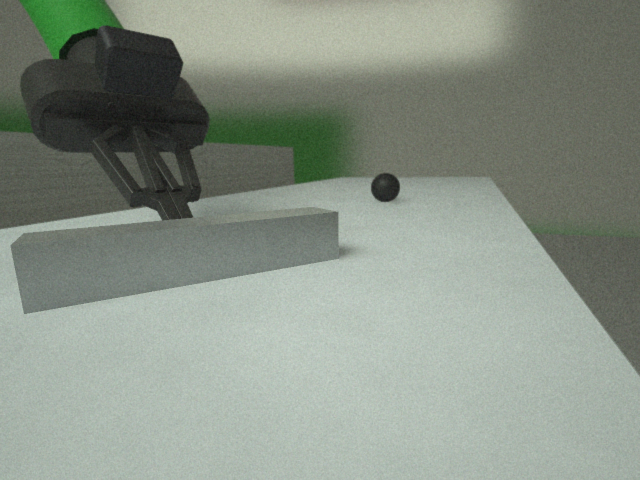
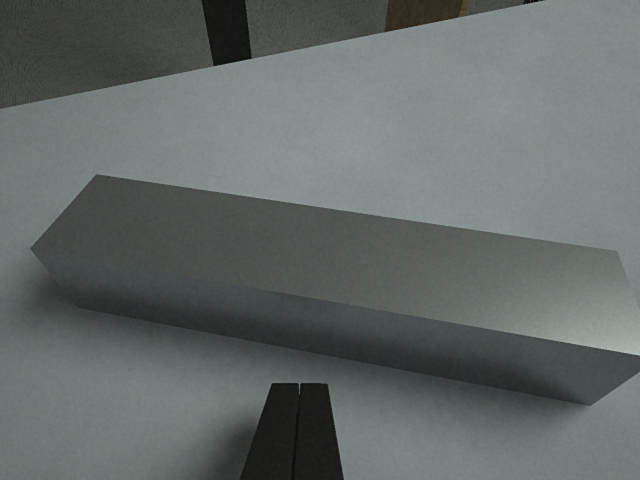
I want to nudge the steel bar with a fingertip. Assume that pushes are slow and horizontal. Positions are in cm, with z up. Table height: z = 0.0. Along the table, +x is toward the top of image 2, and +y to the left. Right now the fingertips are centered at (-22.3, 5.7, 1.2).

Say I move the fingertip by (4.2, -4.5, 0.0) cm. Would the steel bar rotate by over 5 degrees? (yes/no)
yes
